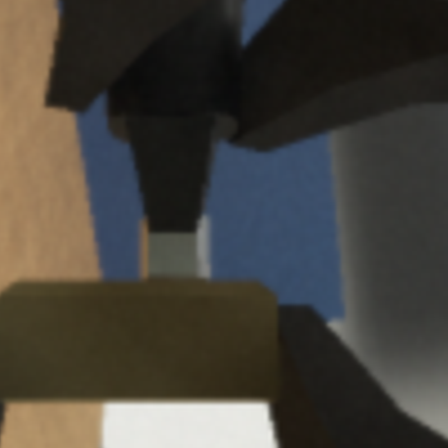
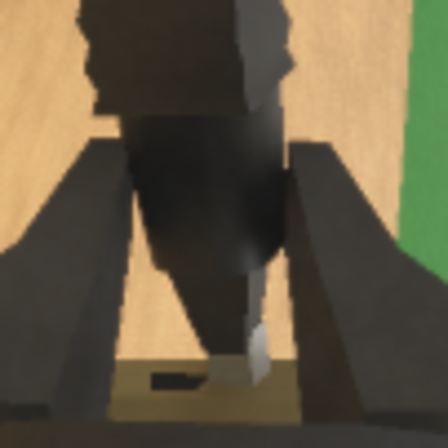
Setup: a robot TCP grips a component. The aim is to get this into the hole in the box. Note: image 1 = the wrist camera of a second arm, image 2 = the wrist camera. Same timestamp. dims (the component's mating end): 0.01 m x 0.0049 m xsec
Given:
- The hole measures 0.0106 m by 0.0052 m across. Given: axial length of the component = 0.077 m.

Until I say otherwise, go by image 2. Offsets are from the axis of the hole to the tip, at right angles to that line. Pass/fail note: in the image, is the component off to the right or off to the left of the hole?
Off to the right

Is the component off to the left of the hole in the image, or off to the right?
It's off to the right.

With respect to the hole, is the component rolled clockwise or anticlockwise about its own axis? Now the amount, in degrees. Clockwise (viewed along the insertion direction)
Hard to tell from this view: somewhere between 33° clockwise and 0°. A closer look or another angle would help.

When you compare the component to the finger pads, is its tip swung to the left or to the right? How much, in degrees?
Right, 8°

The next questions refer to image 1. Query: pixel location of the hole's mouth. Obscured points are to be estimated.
[105, 285]

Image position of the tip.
[174, 278]

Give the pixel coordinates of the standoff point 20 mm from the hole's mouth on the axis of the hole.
[106, 151]

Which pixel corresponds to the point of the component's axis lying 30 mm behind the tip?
[172, 80]

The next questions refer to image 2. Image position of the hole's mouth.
[177, 381]

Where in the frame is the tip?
[236, 377]

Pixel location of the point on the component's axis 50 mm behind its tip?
[195, 70]

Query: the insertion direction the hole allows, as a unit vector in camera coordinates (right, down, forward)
[0.13, 0.94, 0.31]

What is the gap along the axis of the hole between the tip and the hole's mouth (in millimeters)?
1 mm

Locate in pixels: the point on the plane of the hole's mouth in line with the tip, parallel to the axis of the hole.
[237, 383]

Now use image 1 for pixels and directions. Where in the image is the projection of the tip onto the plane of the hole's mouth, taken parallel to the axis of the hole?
[174, 285]
